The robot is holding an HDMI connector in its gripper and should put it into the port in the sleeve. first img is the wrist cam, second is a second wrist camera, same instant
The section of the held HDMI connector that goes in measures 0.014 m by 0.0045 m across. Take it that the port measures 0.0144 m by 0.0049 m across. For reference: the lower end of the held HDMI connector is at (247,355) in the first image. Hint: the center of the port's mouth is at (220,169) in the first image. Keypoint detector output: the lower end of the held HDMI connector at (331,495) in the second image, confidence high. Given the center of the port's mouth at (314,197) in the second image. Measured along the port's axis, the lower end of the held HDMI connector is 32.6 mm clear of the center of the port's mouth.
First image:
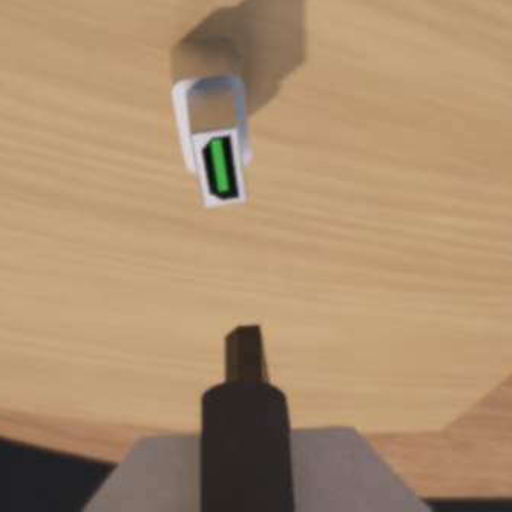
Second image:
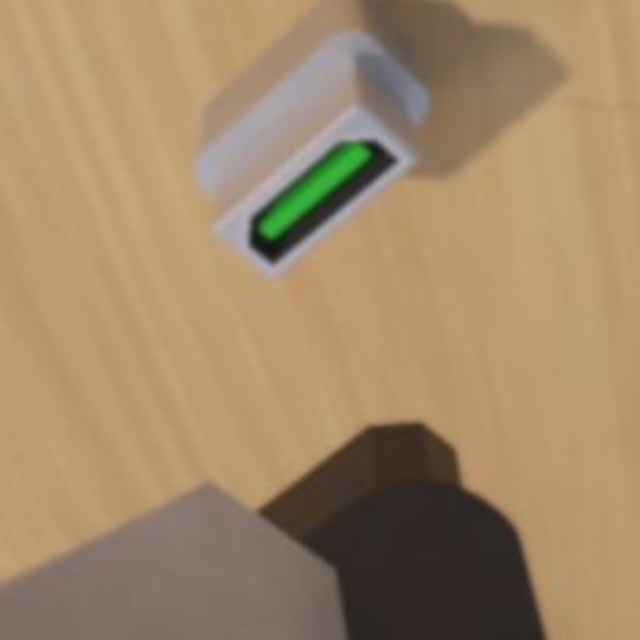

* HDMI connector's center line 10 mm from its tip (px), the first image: (249,426)
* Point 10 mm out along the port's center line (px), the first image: (228,219)
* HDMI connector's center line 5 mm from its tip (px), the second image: (333,553)
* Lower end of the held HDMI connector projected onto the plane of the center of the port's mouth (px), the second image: (308,192)
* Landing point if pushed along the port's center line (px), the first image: (215,170)
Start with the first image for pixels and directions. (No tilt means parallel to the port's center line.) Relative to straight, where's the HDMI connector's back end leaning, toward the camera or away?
It's leaning toward the camera.
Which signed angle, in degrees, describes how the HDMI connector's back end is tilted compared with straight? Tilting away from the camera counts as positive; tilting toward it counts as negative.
-4°
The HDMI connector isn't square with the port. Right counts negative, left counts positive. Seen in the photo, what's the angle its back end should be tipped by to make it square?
-8°
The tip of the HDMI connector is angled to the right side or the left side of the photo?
It is angled to the right side.
